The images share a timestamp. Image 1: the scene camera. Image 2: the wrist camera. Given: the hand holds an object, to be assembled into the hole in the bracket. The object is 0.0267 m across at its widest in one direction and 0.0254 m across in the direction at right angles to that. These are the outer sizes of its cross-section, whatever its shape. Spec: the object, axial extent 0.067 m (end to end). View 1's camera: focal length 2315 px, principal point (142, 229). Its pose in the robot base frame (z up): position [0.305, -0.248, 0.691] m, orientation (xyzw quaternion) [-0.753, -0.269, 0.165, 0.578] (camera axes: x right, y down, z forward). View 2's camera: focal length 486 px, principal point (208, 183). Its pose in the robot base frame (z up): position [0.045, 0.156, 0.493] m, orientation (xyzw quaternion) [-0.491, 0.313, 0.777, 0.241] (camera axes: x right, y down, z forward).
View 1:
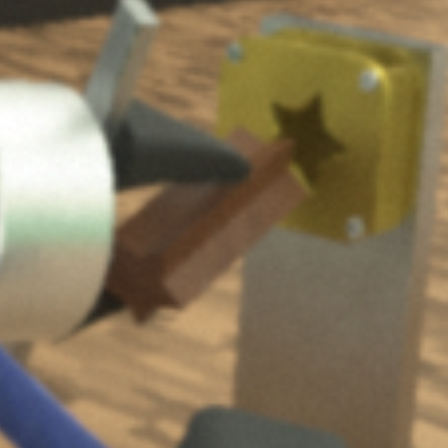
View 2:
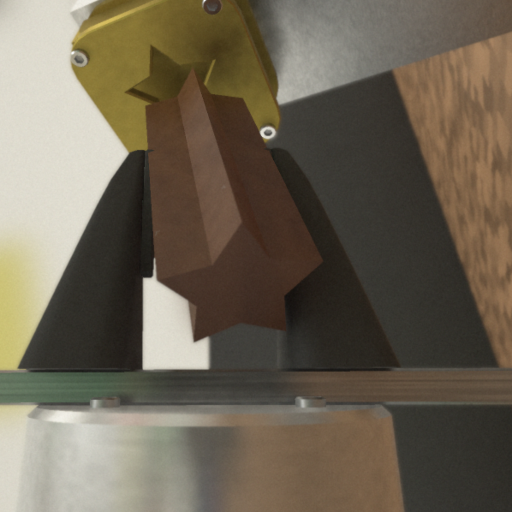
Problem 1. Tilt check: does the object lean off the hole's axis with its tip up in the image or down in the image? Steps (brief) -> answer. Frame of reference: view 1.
Tip at (265, 168)
50 mm back along its center line: (171, 251)
If it were straight, that would be at (156, 201)
The difference has a component of 53.0 px down in the image
At about 3.93 px/mm, that's 53.0 / 3.93 = 13.5 mm
Its rear end leans asin(13.5 / 50) = 16° that way, so its tip points up in the image
Answer: Up
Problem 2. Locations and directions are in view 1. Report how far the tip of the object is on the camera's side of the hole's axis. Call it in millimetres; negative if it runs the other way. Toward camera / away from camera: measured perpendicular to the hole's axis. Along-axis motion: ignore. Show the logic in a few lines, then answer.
View 1: tip at (265, 168), hole at (301, 140)
View 2: tip at (195, 116), hole at (175, 89)
Let g be the gap along the axis, d the offset away from view 1's camera, and s the offset downward in view 1
s ≈ 4.3 mm
In view 1 it looks 11.4 mm out along the axis: 0.56 g + 0.83 d - 0.01 s = 11.4
In view 2 it looks 6.7 mm across the axis (right is positive): 0.88 d + 0.47 s = 6.7
Solving: g = 12.6 mm, d = 5.3 mm
Answer: -5.3
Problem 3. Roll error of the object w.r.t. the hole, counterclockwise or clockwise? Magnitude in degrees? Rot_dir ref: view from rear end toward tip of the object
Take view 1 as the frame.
23° clockwise
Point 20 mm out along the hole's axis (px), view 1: (261, 152)
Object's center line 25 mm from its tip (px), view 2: (207, 161)
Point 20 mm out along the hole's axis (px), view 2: (166, 131)
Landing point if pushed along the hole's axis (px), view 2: (198, 91)
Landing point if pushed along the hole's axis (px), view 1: (291, 160)
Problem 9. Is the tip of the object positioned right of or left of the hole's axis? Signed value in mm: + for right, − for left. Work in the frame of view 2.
6.8
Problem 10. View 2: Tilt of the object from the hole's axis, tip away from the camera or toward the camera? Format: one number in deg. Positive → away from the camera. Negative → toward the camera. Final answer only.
13
